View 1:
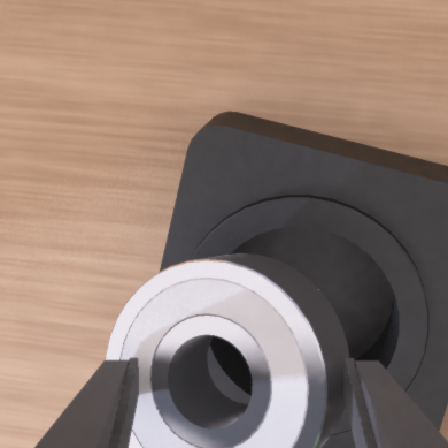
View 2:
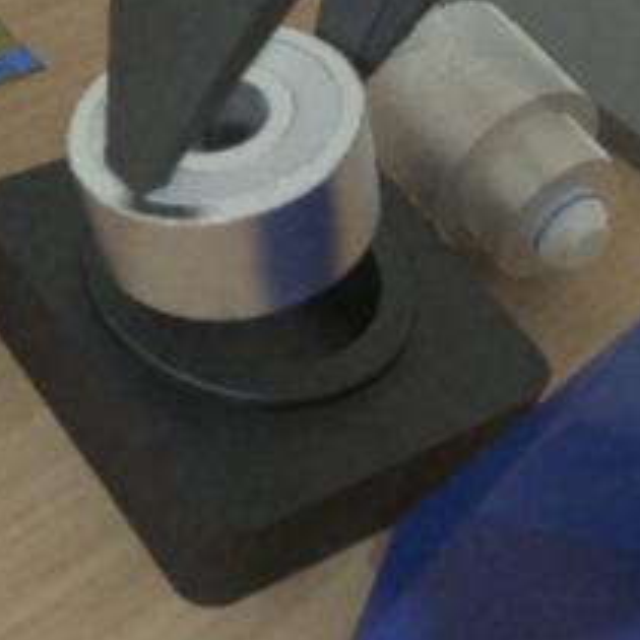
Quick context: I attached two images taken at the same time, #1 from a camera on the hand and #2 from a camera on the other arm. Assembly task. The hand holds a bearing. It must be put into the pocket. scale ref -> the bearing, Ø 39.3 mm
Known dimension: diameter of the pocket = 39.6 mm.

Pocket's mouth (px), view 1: [300, 320]
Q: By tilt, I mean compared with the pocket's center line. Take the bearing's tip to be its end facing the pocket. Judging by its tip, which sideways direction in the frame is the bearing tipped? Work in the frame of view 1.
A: Right
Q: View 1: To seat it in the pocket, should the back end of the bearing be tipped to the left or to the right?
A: right
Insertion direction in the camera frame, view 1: [0.14, -0.15, 0.98]
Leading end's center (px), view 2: [237, 212]
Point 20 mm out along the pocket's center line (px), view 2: [278, 164]
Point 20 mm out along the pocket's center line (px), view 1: [294, 366]
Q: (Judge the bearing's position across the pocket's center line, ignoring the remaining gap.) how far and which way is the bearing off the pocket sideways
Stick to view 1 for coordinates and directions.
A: 9.0 mm left
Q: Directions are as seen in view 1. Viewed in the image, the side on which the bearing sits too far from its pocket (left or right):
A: Left
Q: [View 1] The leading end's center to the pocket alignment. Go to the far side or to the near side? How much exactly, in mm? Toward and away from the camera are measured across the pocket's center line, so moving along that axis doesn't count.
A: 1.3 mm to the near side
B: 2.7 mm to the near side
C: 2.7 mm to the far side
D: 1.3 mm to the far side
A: B
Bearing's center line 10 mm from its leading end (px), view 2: [224, 157]
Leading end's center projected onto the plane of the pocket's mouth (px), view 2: [217, 296]
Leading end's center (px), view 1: [244, 361]
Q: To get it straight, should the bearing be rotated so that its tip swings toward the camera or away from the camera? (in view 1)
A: Toward the camera
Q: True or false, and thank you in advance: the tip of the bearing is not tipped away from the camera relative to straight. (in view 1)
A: False
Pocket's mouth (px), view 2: [253, 263]
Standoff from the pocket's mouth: 17.2 mm
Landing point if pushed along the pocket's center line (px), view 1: [254, 323]
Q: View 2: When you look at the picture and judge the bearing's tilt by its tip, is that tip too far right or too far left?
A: The tip is too far right.
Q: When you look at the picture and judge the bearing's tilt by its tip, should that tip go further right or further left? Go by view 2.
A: The tip should go further left.
